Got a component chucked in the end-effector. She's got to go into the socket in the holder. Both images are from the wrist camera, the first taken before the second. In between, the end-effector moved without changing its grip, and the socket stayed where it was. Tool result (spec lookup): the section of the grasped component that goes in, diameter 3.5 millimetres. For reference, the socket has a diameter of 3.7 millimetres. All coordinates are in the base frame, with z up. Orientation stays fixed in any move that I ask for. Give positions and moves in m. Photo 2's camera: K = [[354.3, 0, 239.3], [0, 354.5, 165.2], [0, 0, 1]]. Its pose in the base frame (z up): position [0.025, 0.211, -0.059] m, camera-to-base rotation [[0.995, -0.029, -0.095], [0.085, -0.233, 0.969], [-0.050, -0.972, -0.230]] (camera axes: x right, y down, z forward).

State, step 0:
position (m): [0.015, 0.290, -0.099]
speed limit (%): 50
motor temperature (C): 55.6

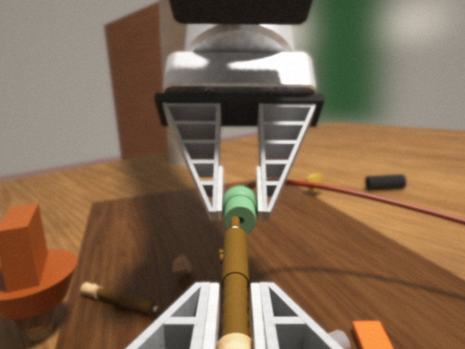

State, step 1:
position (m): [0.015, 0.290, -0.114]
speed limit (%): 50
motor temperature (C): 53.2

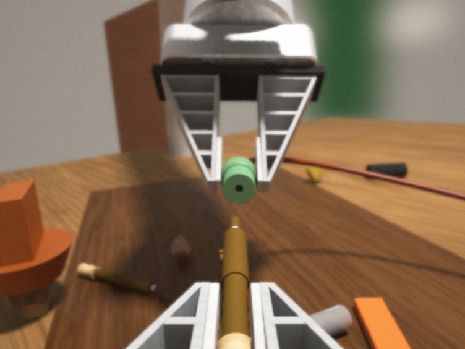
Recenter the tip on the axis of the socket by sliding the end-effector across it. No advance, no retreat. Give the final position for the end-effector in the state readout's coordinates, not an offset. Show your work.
Now at [0.015, 0.290, -0.114]
Move by [0.002, 0.000, 0.003]
x: 0.015 + 0.002 = 0.017
y: 0.290 + 0.000 = 0.290
z: -0.114 + 0.003 = -0.111
=> [0.017, 0.290, -0.111]

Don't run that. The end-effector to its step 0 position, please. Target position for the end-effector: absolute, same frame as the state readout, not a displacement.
[0.015, 0.290, -0.099]
